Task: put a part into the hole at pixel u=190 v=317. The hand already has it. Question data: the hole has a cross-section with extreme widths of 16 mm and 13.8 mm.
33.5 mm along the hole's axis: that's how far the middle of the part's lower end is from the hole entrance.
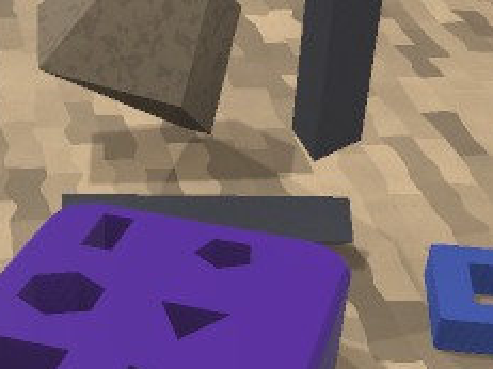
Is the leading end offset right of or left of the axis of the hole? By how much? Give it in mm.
Right, 24 mm

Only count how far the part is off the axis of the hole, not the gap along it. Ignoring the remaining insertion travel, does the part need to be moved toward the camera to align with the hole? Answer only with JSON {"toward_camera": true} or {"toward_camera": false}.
{"toward_camera": true}

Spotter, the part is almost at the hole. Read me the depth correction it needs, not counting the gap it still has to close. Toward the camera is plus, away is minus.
+17 mm

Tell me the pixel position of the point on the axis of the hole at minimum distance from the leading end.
[198, 168]

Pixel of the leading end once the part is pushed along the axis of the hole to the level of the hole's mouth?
[302, 287]

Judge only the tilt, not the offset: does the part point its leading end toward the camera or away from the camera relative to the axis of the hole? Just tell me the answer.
Away

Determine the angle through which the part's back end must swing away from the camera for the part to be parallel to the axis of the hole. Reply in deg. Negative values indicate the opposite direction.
3.5

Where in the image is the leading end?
[322, 143]

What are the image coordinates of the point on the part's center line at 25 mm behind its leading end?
[338, 17]

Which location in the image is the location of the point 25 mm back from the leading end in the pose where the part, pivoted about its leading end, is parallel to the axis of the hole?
[339, 14]

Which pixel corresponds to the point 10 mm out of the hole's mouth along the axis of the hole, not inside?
[192, 276]

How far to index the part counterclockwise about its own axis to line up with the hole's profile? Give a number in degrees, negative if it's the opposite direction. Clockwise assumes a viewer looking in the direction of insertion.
0.0

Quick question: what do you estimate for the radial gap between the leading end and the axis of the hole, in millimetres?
29 mm
